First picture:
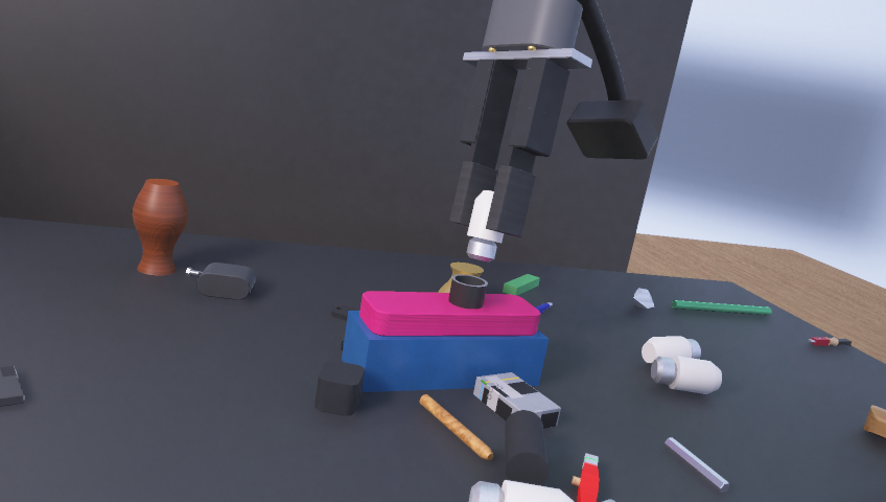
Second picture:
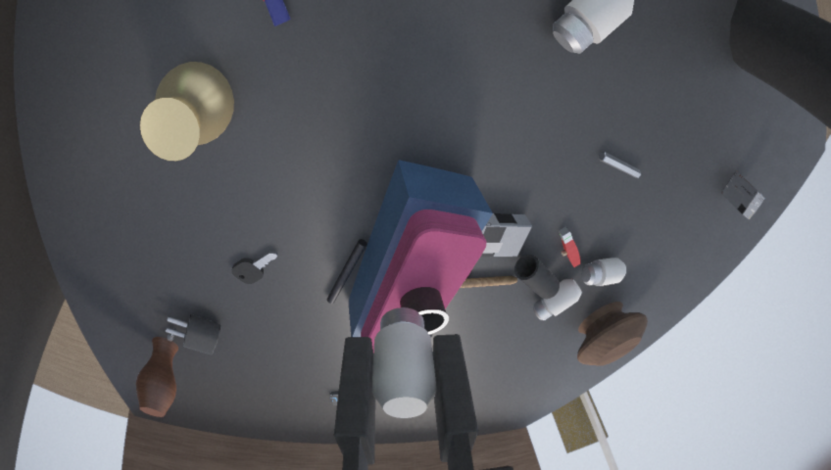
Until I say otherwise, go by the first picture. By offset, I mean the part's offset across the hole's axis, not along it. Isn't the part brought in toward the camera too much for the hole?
No

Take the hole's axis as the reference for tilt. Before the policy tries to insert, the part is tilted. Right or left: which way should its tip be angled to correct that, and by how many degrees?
Right, 2 degrees

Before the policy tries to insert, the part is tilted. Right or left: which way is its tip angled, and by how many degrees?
Left, 2 degrees

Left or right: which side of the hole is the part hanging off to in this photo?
right

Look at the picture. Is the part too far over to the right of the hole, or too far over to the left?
right

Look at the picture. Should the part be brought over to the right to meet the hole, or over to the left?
left

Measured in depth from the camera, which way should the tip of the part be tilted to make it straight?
Away from the camera

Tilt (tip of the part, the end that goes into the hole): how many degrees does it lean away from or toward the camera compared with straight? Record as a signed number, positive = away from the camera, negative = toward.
-14°

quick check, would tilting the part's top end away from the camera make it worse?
yes
